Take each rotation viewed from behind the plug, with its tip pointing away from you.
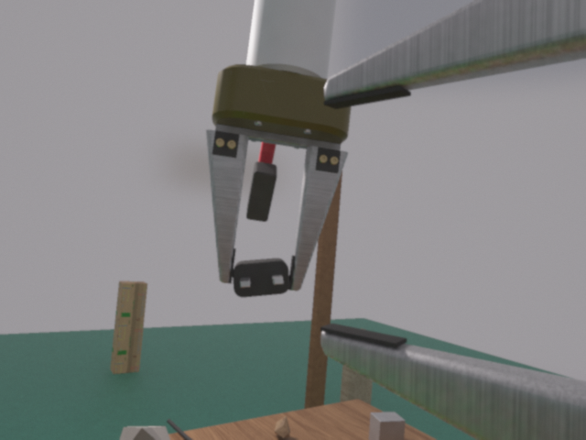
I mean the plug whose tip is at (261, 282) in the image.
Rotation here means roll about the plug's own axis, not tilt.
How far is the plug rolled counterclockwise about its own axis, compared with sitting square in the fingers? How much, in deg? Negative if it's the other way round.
-12
